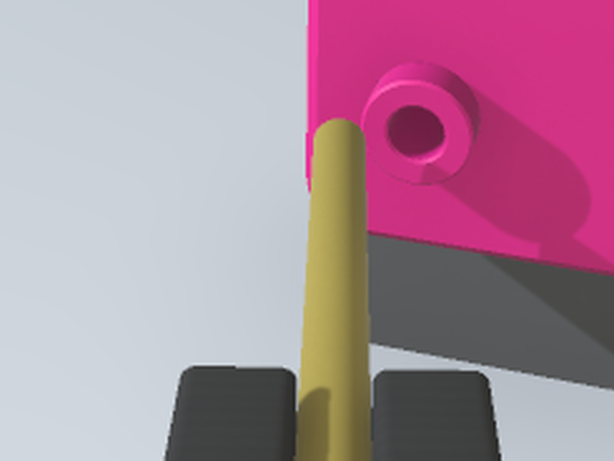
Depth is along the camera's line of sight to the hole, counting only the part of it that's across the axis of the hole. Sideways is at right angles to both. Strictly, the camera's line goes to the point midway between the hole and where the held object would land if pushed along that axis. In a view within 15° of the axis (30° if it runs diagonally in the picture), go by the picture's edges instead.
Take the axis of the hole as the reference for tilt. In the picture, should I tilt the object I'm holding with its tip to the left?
No

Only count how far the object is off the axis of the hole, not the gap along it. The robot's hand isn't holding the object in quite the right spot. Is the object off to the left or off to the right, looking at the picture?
It's off to the left.

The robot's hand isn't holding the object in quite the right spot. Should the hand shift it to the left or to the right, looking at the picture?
It should shift it to the right.

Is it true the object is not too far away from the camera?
No

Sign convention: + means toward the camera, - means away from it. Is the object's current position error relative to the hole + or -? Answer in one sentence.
The error is -.
